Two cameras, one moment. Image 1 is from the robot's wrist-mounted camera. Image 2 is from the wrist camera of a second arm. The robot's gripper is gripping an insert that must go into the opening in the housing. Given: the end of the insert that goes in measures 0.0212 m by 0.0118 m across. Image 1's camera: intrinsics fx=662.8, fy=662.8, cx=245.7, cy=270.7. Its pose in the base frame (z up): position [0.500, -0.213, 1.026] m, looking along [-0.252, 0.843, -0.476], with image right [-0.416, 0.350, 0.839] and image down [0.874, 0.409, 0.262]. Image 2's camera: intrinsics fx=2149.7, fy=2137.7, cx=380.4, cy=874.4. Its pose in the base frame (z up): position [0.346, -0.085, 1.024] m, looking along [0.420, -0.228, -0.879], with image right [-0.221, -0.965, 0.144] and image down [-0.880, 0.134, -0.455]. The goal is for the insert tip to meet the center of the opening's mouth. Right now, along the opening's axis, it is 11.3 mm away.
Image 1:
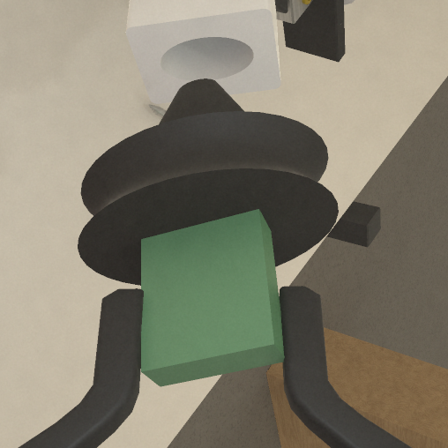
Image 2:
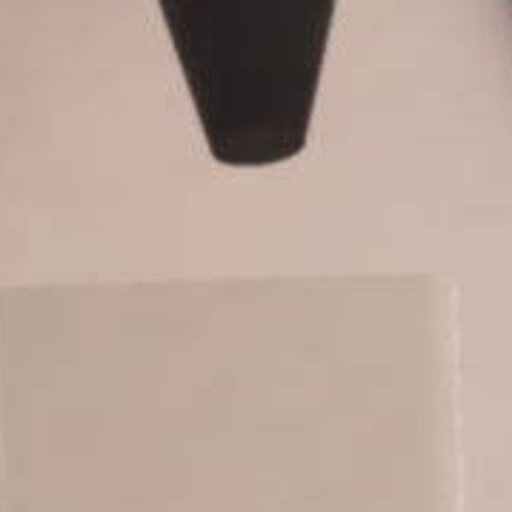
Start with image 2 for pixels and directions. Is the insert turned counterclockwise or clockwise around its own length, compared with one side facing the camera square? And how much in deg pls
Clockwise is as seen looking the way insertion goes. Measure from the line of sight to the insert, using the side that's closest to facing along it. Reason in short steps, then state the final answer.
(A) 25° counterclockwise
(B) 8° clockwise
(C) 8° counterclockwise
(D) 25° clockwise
Across its leading end, its midline runs from [212, 148] to [303, 147]
Square to the camera, that would run from [212, 149] to [304, 145]
So it's rolled about 8° counterclockwise
Final answer: C

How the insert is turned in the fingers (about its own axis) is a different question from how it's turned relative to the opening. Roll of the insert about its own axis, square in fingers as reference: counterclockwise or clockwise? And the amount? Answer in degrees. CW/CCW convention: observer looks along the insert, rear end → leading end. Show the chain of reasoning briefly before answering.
Across its leading end, its midline runs from [212, 148] to [303, 147]
Square in the fingers, that would run from [212, 151] to [303, 143]
So it's rolled about 18° counterclockwise
Final answer: Counterclockwise, 18°

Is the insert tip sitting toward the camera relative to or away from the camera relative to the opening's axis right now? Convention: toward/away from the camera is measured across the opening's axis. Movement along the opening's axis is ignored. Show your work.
Image 2: leading end at [258, 147], opening at [230, 347]
Image 1: leading end at [197, 88], opening at [206, 59]
Let g be the gap along the axis, d the offset away from image 2's camera, and s the offset to the right in image 2
s ≈ 1.9 mm
In image 2 it looks 10.7 mm out along the axis: 0.98 g - 0.2 d = 10.7
In image 1 it looks -1.9 mm across the axis (right is positive): -0.97 d - 0.24 s = -1.9
Solving: g = 11.2 mm, d = 1.5 mm
Final answer: Away

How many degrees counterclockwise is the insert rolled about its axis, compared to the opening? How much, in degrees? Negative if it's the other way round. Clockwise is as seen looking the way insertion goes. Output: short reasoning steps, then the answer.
Across its leading end, its midline runs from [212, 148] to [303, 147]
Matched to the opening, that would run from [212, 149] to [304, 145]
So it's rolled about 9° counterclockwise
Final answer: +9

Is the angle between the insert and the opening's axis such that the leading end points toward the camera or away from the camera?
Away

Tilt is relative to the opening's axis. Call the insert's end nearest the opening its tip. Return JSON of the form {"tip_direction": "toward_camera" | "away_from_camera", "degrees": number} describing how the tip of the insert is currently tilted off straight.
{"tip_direction": "away_from_camera", "degrees": 3}

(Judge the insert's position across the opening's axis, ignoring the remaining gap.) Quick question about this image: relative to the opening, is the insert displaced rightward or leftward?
It's displaced rightward.

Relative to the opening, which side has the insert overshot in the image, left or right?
Right
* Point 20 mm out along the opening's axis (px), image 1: [205, 123]
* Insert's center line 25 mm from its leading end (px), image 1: [202, 177]
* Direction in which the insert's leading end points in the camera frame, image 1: [-0.08, -0.85, 0.51]
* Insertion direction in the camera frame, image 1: [-0.02, -0.85, 0.53]
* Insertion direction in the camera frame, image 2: [0.04, 1.00, 0.05]
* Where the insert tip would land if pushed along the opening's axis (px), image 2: [266, 352]
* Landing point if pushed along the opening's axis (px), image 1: [198, 54]

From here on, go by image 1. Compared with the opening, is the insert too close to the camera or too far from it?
Too close

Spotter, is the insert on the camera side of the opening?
Yes

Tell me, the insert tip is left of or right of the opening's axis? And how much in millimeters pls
Left, 1.9 mm

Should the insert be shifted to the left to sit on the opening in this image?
No
